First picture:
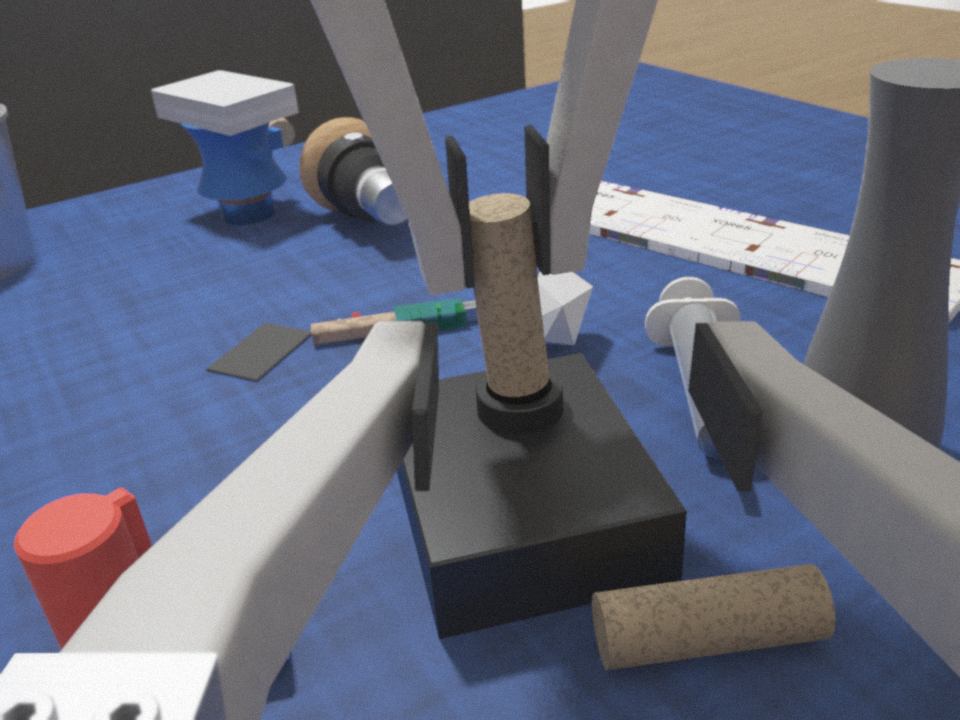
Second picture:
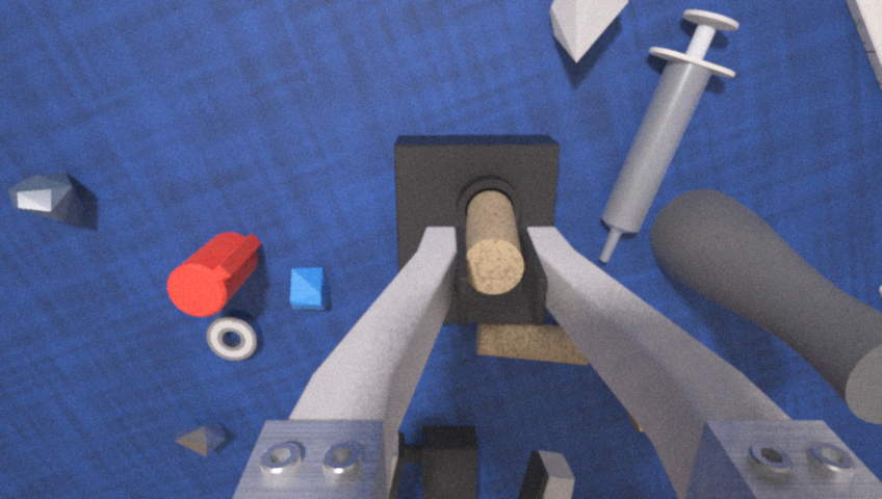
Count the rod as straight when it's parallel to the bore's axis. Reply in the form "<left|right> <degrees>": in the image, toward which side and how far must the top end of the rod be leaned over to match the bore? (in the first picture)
right 4
